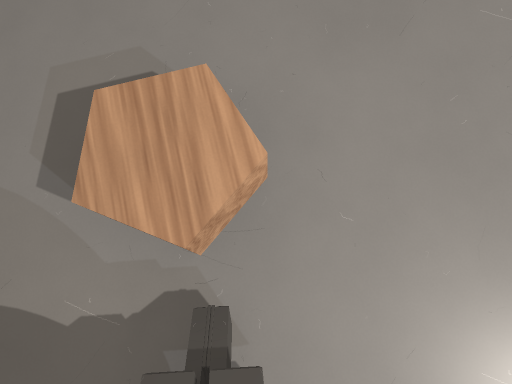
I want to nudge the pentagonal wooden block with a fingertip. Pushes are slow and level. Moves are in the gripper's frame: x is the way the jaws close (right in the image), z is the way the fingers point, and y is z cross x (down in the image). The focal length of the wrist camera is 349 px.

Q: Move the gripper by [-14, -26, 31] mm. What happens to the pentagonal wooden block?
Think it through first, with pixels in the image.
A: The push goes from [213, 314] to [174, 209].
In the image, it goes mostly up.
The center of mass is at [174, 161]. Projected to the push's height, it's at [178, 166].
The push's line passes left of the center of mass.
Pushing up, left of the center of mass, turns it clockwise.
Answer: It slides, and turns clockwise by about 5° (seen from above).

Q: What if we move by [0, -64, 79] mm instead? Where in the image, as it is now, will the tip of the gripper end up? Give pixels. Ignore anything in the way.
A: [207, 74]
